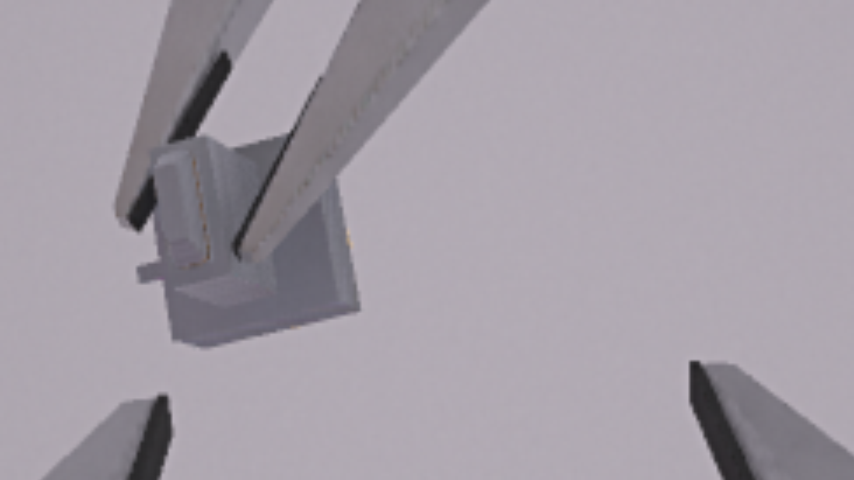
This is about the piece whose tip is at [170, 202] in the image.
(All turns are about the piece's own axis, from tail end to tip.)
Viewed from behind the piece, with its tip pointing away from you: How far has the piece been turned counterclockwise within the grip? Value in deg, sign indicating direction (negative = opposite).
-28
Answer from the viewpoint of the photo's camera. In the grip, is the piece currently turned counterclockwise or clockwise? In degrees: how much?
Counterclockwise, 28°
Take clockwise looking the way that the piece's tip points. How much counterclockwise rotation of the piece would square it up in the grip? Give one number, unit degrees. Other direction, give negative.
+28
